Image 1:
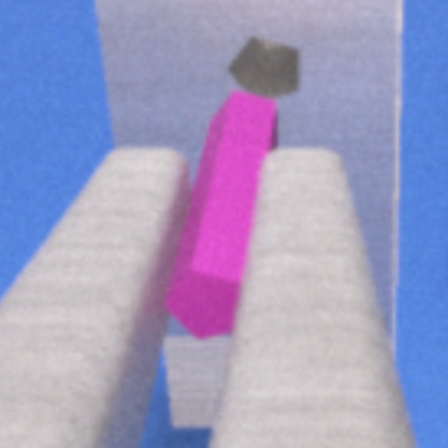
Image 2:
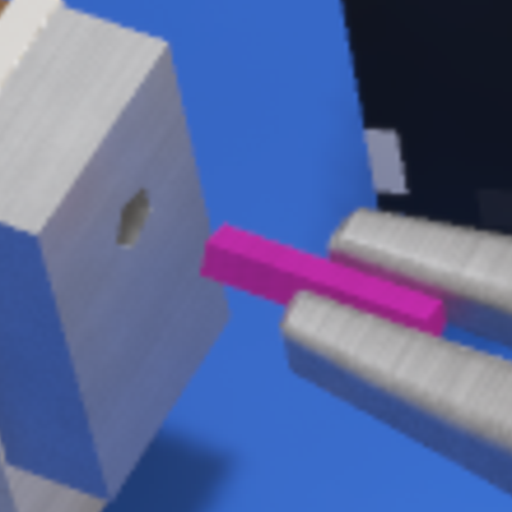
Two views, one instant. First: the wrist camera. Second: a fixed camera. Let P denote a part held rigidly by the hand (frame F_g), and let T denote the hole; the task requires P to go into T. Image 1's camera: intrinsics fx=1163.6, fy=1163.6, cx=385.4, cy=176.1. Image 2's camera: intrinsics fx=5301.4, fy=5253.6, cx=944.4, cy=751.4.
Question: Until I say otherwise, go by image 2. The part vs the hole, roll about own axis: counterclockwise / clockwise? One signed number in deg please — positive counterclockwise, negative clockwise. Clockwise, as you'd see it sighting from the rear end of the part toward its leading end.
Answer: +1

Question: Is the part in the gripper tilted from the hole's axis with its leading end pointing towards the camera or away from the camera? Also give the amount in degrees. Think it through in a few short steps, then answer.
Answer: Leading end at (214, 252)
20 mm back along its center line: (370, 308)
If it were straight, that would be at (370, 308)
The difference has a component of 0.0 px away from the camera
At about 3.19 px/mm, that's 0.0 / 3.19 = 0.0 mm
Its rear end leans asin(0.0 / 20) = 0° that way
=> 0 deg

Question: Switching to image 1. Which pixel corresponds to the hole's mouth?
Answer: (266, 70)

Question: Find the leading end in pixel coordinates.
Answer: (247, 120)

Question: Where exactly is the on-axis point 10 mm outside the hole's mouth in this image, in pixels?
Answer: (257, 117)

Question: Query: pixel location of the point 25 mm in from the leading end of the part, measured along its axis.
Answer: (214, 281)

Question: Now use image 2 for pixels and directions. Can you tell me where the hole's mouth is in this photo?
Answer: (133, 218)

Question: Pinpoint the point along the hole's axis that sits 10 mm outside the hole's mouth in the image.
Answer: (210, 245)

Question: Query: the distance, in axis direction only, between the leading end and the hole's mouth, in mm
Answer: 11.1 mm

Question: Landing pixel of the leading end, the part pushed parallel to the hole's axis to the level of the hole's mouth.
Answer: (129, 222)

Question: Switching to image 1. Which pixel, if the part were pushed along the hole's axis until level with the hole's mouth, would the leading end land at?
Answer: (258, 67)
